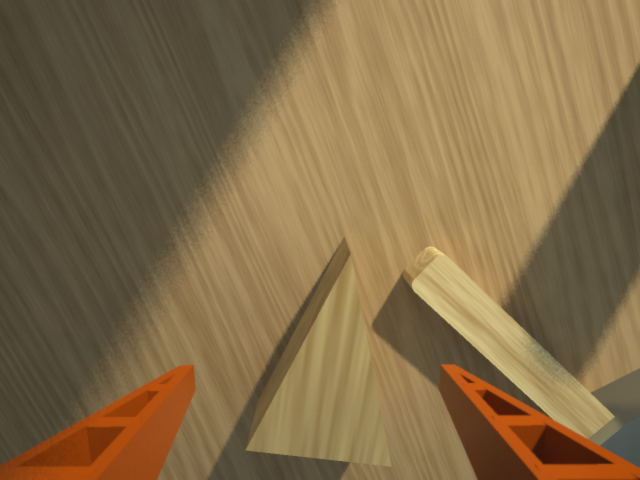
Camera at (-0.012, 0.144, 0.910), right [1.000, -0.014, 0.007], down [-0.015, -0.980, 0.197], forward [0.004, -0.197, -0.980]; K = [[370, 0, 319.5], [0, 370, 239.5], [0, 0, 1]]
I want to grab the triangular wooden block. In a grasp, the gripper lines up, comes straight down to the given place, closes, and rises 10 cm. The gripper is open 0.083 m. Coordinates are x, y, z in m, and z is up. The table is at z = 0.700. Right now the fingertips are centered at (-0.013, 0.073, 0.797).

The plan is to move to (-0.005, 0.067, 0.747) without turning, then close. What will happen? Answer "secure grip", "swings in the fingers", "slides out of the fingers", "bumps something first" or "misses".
misses

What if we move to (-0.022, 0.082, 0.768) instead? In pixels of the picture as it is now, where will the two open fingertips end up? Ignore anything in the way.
(193, 318) and (395, 318)

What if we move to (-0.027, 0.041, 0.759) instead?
(197, 397) and (379, 396)

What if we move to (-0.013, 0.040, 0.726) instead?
(241, 361) and (394, 360)

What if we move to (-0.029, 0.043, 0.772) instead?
(181, 410) and (378, 410)

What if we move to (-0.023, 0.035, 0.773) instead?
(198, 429) and (394, 429)

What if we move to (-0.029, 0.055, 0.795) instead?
(156, 422) and (392, 422)
